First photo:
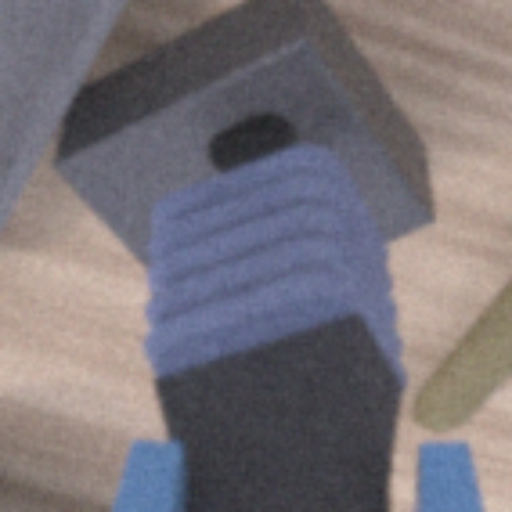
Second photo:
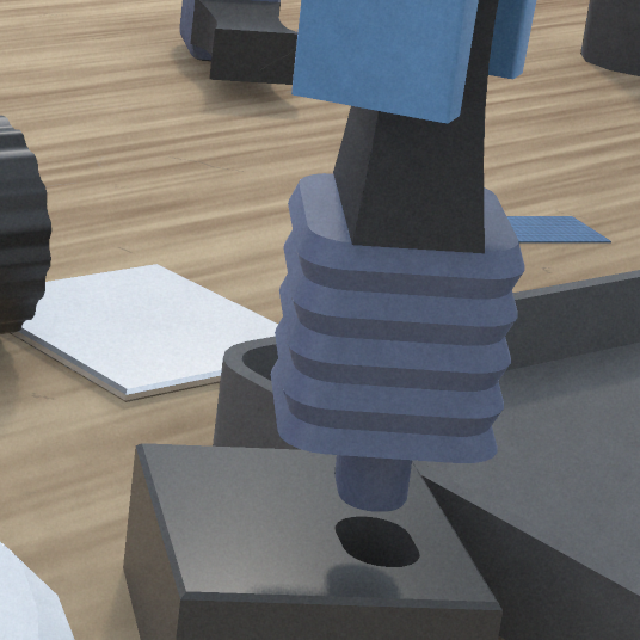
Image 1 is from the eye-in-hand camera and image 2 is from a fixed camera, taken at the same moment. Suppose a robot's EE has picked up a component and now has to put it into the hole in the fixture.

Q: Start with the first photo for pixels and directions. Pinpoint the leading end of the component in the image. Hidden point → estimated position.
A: [269, 187]
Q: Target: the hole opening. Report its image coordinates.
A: [253, 145]
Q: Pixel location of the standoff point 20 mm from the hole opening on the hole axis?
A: [248, 257]
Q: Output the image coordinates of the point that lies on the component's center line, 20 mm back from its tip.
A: [275, 308]
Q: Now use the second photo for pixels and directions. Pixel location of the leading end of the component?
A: [370, 488]
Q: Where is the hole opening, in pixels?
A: [376, 541]
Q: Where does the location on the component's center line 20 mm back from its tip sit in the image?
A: [392, 311]
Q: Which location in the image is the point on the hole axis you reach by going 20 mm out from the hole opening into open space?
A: [403, 366]
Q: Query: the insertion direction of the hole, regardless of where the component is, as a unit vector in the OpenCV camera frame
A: [-0.07, 0.94, 0.34]
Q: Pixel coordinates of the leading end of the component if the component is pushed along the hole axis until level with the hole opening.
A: [361, 545]
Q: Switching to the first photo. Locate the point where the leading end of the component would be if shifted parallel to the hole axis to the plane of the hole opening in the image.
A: [270, 152]
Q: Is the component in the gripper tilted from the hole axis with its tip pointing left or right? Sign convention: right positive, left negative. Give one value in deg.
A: -3
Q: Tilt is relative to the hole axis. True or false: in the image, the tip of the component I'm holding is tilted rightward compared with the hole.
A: False
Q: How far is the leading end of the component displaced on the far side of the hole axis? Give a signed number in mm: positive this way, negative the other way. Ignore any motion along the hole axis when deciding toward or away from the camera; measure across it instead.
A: +1
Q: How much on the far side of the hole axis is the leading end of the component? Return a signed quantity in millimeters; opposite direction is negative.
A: +1
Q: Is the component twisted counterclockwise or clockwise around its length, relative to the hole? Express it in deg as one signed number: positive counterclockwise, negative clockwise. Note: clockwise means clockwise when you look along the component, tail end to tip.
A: -8
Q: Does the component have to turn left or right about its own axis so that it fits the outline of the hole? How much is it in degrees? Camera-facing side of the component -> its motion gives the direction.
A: 8° left
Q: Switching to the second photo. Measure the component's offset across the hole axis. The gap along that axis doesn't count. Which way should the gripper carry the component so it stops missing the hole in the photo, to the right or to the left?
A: It should carry it to the right.
